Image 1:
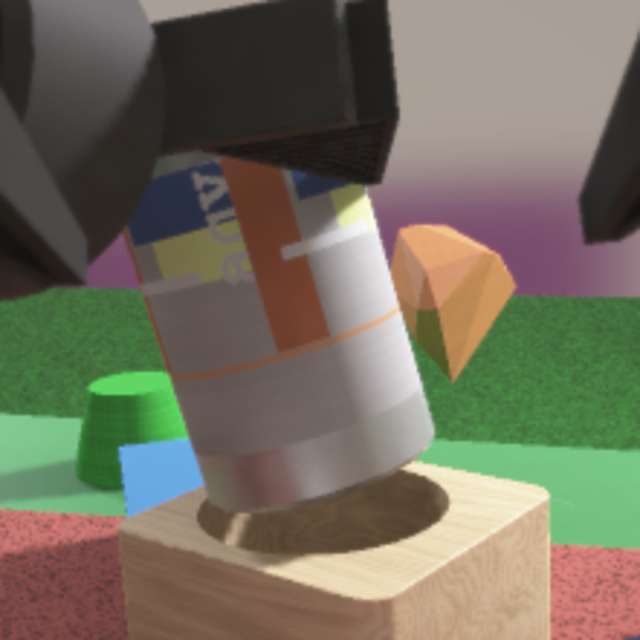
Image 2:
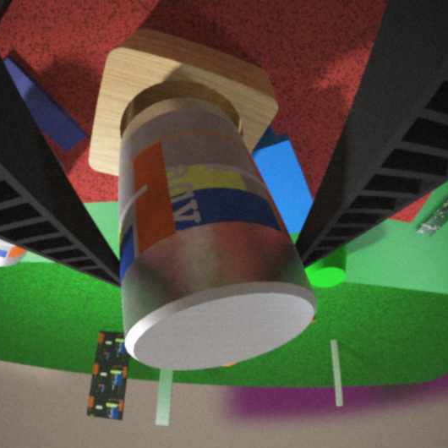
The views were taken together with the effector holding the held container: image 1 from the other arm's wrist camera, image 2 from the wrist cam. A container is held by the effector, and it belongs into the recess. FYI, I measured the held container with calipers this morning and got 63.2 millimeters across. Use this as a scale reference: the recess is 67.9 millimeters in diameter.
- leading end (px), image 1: (323, 469)
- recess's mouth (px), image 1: (323, 504)
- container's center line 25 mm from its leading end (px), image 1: (297, 382)
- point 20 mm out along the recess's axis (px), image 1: (319, 434)
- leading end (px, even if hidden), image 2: (179, 148)
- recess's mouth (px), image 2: (180, 136)
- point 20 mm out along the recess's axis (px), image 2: (175, 155)
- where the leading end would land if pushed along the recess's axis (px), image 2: (181, 140)
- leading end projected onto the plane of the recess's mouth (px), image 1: (325, 500)
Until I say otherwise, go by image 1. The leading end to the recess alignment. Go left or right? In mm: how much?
0.6 mm left
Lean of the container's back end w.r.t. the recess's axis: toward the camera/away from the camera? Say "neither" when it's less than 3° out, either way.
away
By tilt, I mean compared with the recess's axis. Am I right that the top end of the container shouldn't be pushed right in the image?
No
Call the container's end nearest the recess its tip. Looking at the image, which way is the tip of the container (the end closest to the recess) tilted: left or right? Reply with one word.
right
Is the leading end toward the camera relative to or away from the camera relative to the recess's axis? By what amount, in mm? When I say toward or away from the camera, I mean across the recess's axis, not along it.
3.0 mm away
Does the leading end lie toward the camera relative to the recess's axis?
no
